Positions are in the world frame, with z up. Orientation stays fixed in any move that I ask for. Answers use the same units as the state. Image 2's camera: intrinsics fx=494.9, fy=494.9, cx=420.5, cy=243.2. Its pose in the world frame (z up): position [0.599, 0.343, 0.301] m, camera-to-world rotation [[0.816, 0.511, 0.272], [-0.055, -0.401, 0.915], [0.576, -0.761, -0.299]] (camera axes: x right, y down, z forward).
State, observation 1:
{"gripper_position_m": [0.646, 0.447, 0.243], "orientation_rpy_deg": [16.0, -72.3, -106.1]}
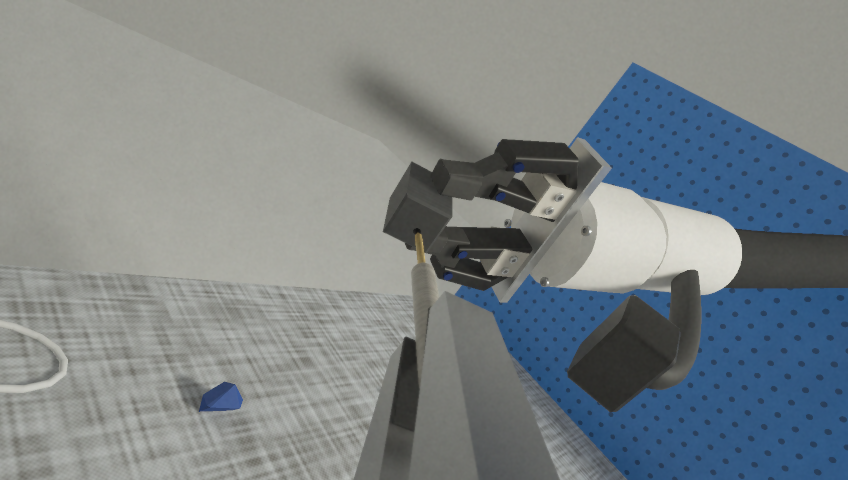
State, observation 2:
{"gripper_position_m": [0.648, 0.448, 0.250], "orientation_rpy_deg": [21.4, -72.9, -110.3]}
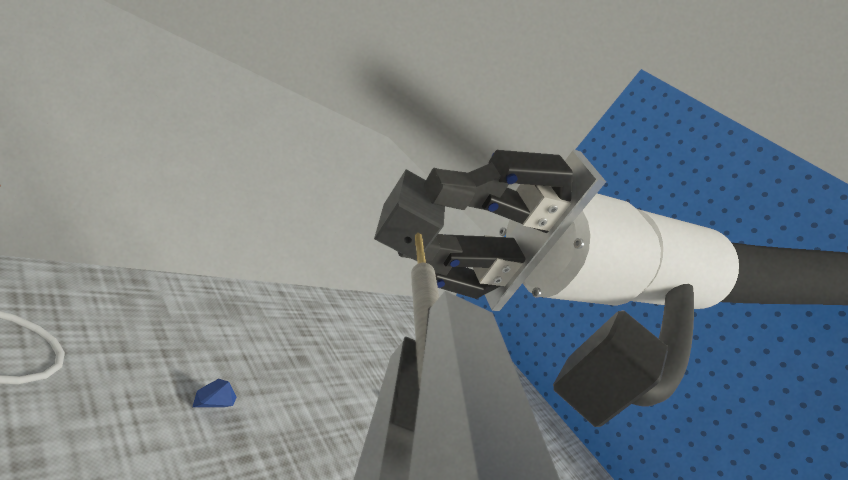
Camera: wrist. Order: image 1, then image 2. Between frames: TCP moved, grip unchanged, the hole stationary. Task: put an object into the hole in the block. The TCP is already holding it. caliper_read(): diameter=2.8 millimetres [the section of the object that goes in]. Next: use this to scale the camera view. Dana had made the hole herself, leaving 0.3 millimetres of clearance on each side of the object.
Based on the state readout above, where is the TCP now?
[0.648, 0.448, 0.250]
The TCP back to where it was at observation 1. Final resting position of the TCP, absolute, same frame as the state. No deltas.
[0.646, 0.447, 0.243]
